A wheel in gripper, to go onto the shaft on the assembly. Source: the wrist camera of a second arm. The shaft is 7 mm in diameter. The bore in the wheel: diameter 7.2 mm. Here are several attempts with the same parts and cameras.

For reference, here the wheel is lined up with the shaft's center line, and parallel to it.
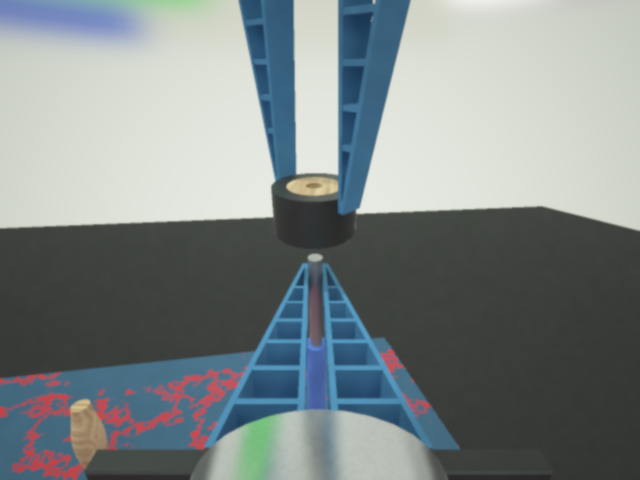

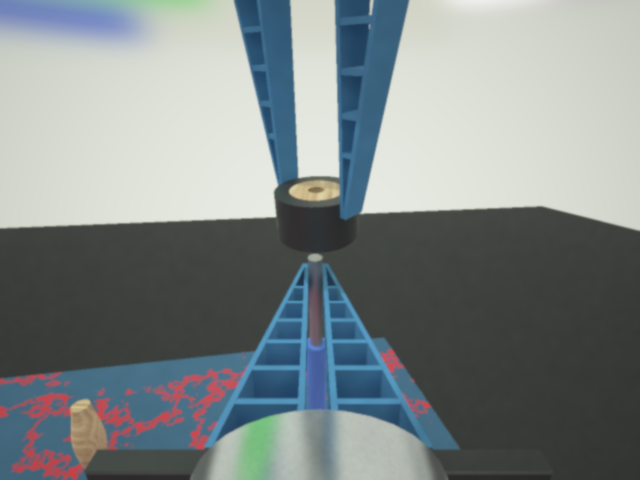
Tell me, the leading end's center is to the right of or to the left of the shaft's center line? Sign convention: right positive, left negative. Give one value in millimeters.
1.4
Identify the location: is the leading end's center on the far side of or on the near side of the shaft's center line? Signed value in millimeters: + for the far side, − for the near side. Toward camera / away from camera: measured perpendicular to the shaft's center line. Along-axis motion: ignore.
1.3

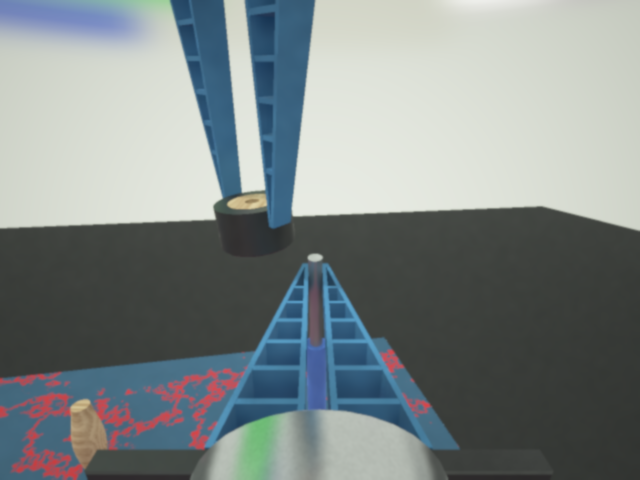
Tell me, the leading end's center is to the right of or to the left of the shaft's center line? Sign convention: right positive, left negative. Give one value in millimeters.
-26.8
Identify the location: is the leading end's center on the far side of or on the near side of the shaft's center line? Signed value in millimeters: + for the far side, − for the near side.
14.7

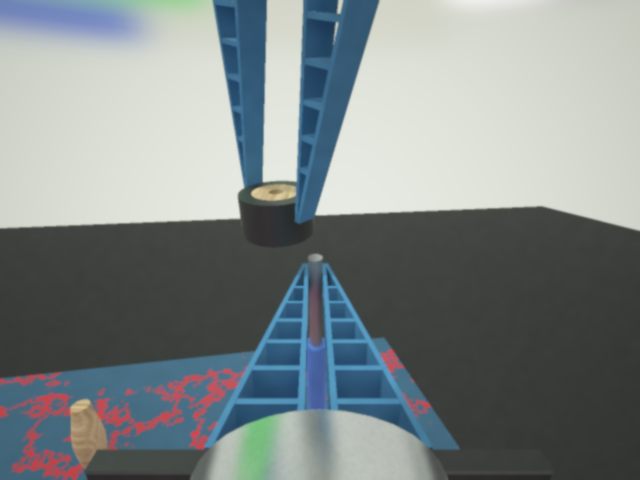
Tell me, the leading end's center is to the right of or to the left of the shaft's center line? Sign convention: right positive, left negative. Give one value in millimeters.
-17.1
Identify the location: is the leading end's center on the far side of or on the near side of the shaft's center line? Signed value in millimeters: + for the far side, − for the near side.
19.2

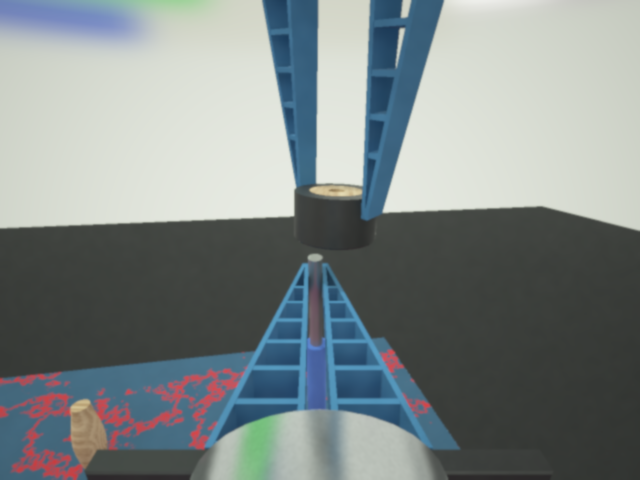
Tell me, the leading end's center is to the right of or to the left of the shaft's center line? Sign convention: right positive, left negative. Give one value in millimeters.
8.9
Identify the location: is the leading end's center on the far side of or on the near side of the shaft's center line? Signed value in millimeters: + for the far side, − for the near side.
-0.7

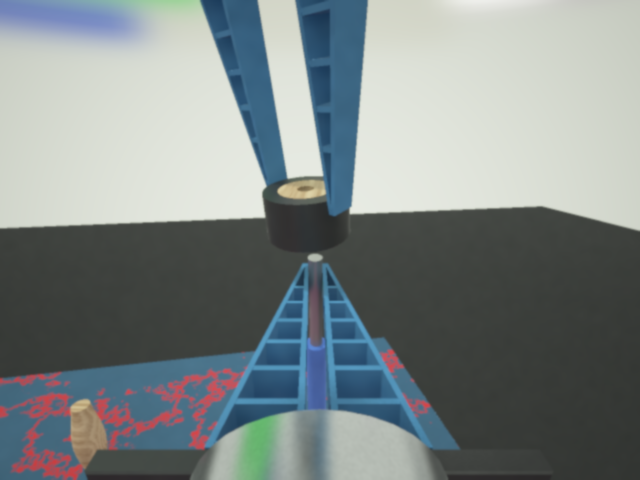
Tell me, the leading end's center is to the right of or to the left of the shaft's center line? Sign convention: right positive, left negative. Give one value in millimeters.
-2.6
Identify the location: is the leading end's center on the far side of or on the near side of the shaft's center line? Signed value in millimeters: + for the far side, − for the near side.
-2.3

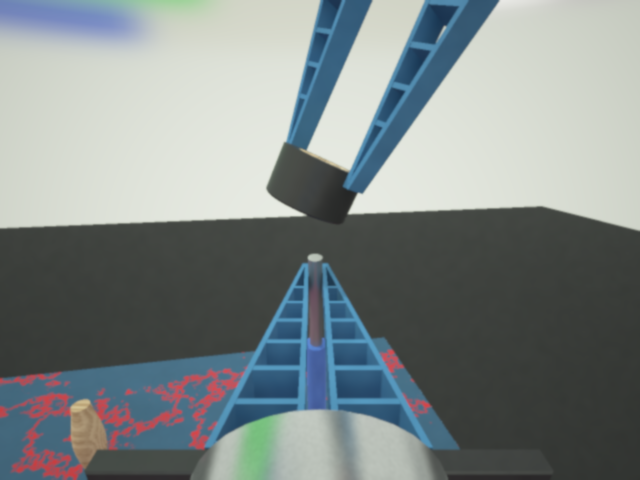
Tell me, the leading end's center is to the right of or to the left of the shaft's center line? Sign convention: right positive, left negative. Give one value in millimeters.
-4.1
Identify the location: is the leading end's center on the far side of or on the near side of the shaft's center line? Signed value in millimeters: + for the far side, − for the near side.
-1.0

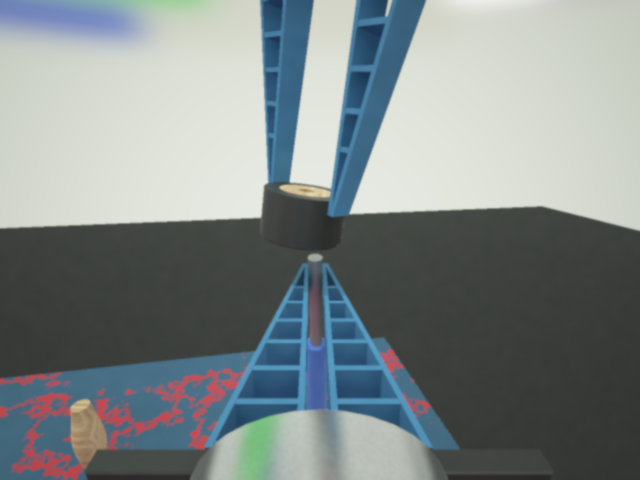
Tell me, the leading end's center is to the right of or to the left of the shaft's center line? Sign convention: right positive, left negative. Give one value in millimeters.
-6.5
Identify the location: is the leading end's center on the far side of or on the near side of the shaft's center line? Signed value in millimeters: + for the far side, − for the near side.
-2.0
